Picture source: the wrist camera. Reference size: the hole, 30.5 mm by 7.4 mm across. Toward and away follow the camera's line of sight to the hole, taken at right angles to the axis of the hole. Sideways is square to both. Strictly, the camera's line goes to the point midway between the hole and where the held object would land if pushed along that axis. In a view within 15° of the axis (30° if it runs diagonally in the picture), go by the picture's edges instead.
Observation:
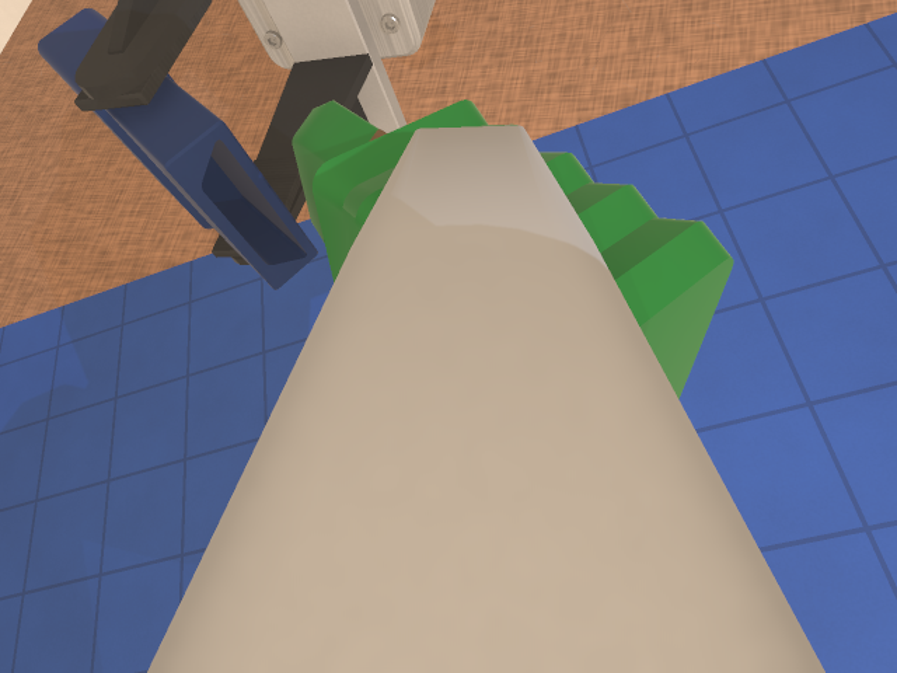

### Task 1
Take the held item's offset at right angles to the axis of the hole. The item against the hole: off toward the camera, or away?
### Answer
away

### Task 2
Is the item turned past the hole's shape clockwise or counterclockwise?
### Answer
clockwise

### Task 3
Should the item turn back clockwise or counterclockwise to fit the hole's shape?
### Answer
counterclockwise

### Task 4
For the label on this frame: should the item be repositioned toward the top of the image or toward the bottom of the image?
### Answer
Bottom
